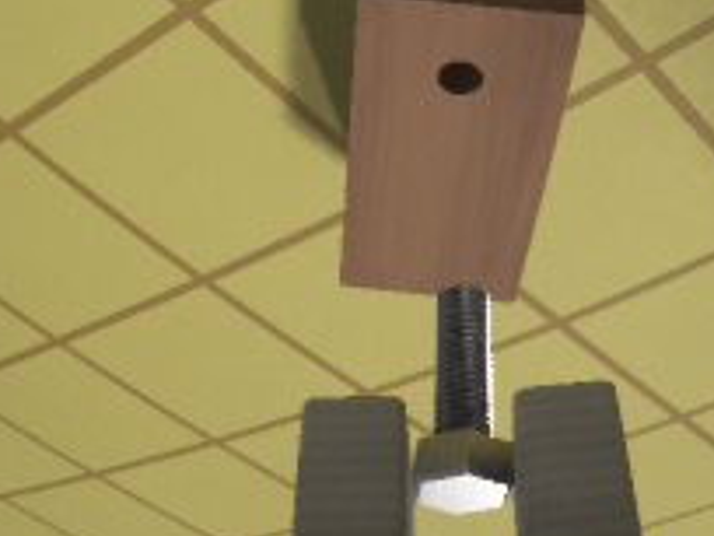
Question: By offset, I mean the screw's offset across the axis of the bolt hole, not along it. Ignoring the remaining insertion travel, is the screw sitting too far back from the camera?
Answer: No.
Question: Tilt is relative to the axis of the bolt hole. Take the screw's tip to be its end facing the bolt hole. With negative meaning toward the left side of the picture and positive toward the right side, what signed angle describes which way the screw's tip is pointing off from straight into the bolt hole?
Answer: -3°
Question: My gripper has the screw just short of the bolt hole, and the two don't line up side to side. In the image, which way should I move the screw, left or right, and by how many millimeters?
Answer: Left, 1.9 mm
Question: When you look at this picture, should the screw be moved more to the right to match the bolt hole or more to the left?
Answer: left
